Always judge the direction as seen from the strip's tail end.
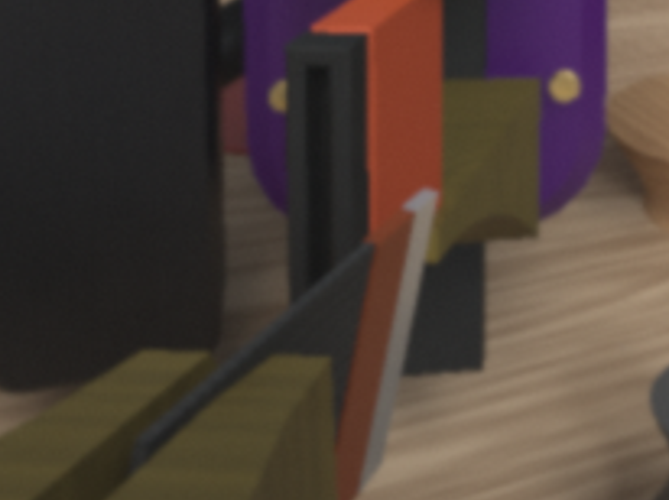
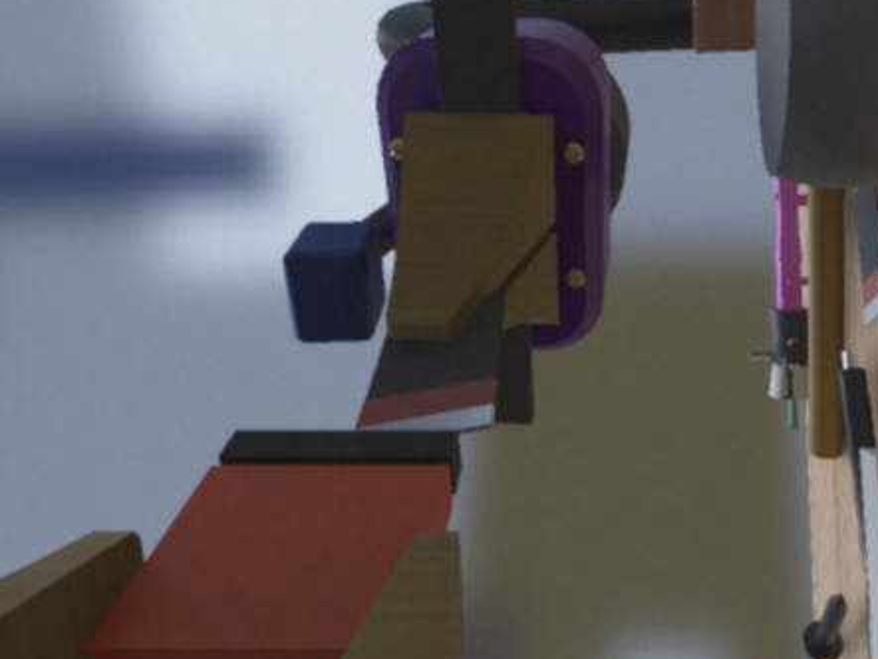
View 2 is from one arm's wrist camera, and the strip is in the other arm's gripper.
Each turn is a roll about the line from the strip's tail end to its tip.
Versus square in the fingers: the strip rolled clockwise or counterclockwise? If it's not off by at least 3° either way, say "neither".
Clockwise
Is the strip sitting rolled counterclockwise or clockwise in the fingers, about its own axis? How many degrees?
Clockwise, 11°
